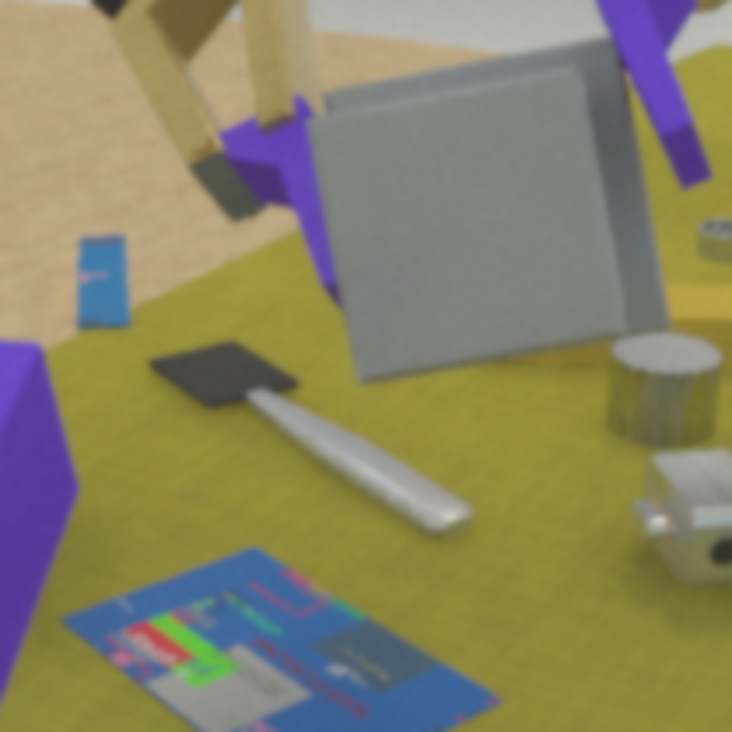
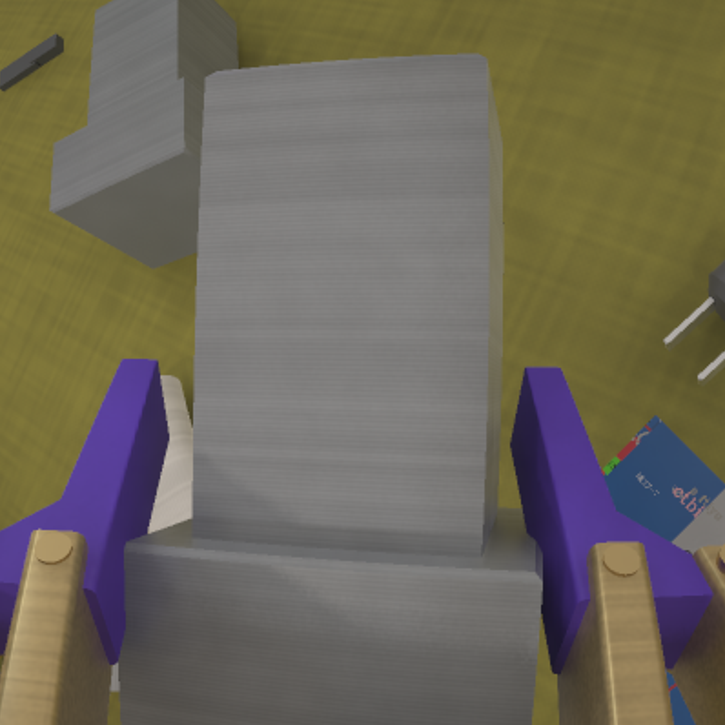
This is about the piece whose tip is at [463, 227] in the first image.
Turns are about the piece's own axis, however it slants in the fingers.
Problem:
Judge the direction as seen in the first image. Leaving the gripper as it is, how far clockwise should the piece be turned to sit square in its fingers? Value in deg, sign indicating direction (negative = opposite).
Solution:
-13
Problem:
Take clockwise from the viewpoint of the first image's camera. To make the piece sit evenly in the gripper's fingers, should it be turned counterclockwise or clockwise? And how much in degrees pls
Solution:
counterclockwise, 13°
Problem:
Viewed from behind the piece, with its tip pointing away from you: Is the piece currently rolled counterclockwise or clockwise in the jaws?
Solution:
counterclockwise
